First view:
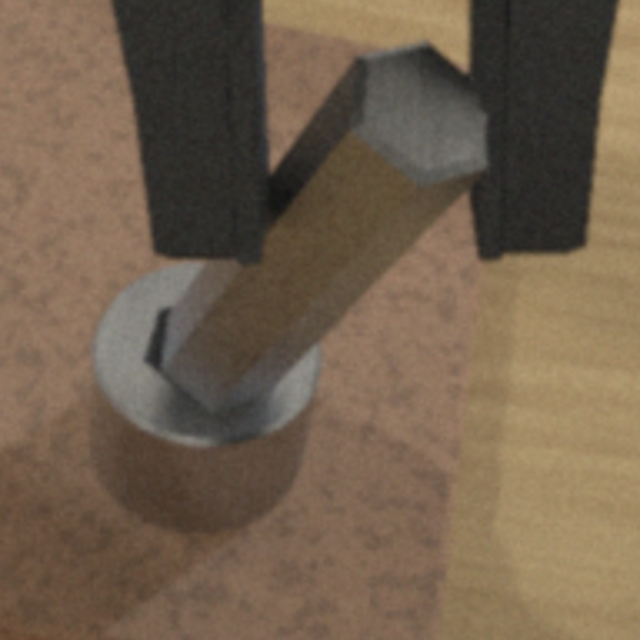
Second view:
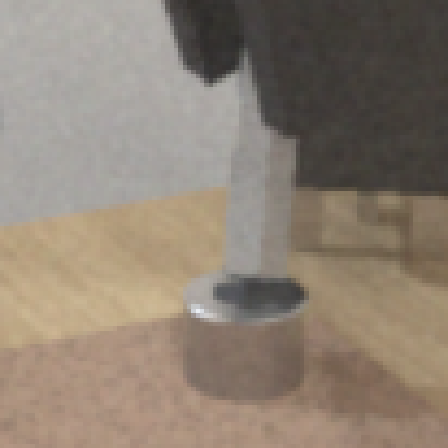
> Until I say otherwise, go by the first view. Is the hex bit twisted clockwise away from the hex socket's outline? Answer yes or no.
No

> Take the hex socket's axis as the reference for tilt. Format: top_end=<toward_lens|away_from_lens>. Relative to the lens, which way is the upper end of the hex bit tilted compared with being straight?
top_end=toward_lens

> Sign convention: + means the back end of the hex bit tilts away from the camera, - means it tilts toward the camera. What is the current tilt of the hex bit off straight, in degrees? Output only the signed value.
-14

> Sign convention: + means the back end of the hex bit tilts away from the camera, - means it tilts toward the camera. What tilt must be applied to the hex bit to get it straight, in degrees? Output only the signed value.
+14

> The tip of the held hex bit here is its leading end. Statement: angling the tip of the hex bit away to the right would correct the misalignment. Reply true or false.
true

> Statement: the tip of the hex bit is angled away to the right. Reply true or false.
false

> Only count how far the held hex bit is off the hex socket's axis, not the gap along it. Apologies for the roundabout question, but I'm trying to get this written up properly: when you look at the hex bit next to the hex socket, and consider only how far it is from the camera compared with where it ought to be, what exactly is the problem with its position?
It's too close to the camera

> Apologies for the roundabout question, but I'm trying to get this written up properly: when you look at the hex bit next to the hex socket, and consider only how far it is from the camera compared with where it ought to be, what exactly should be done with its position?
Move it farther from the camera

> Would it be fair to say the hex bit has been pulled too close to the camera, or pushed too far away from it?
pulled

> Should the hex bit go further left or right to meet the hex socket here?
left
